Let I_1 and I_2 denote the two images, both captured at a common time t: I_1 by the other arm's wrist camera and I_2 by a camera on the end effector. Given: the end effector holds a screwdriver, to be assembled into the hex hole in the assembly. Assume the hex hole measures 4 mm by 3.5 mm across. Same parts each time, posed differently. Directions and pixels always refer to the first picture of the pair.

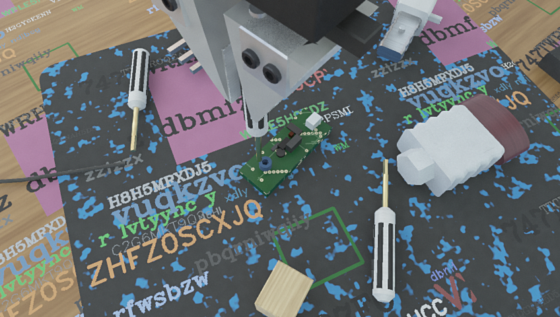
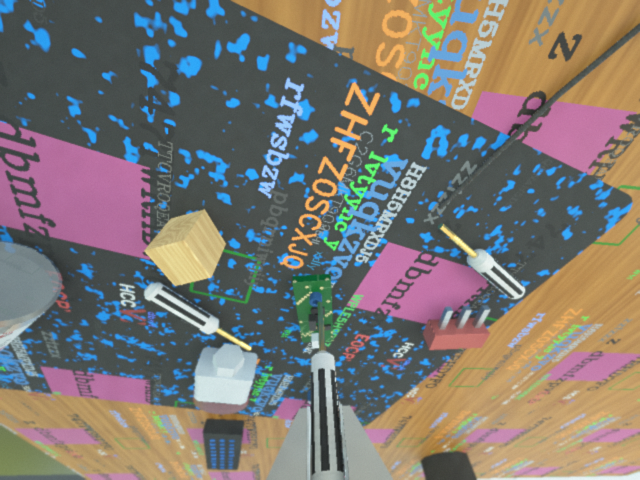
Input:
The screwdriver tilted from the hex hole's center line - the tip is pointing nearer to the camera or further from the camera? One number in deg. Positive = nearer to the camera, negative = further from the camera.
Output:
0
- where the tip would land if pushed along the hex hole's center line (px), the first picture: (259, 162)
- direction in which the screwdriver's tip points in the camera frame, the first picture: [-0.02, 0.47, 0.88]

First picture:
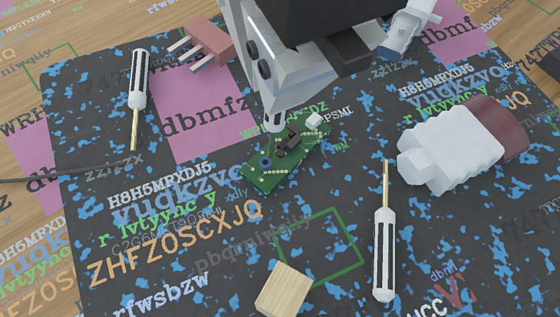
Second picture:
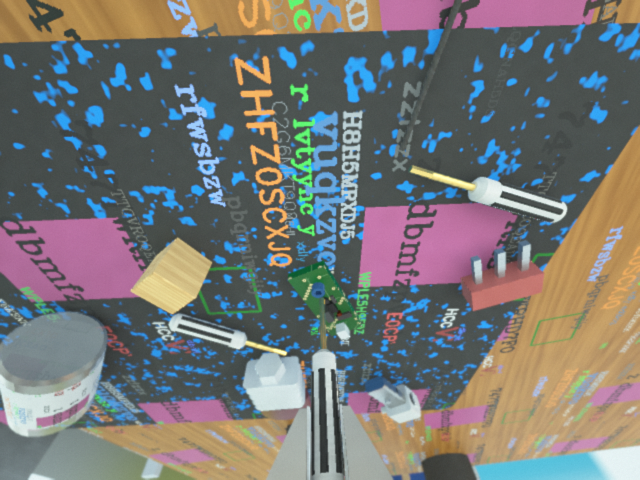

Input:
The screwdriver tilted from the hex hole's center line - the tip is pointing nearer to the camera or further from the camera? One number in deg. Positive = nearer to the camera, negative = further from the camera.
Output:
1

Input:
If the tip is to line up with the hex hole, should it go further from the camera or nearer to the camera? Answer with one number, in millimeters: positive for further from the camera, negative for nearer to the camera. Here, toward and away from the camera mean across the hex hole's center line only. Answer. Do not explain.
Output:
-3.1
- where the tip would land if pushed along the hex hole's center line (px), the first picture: (270, 157)
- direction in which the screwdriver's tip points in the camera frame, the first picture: [-0.08, 0.48, 0.87]

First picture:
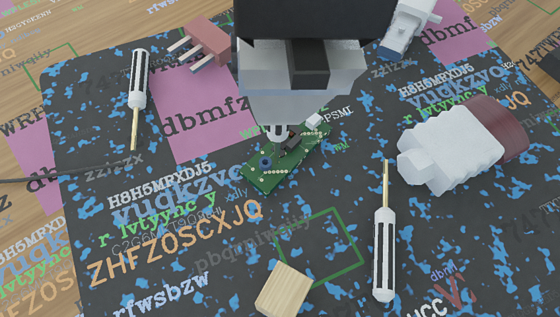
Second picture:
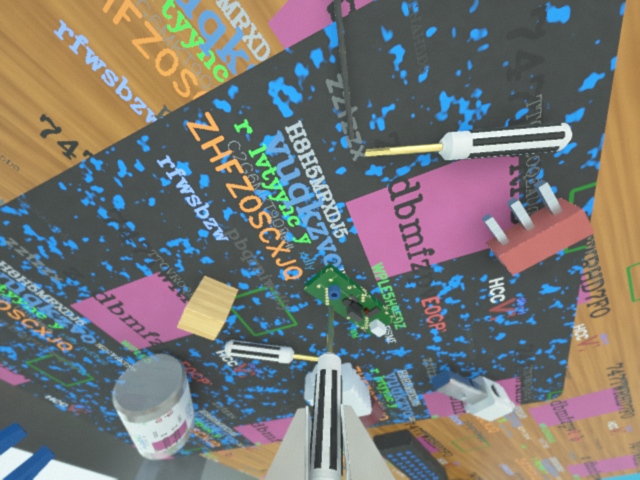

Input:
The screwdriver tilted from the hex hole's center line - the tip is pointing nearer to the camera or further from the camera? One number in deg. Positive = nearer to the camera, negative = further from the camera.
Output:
-2

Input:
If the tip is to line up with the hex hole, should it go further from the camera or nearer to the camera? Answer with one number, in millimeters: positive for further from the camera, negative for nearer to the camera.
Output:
1.5
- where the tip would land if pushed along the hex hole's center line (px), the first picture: (276, 164)
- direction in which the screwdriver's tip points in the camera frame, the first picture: [-0.02, 0.44, 0.90]
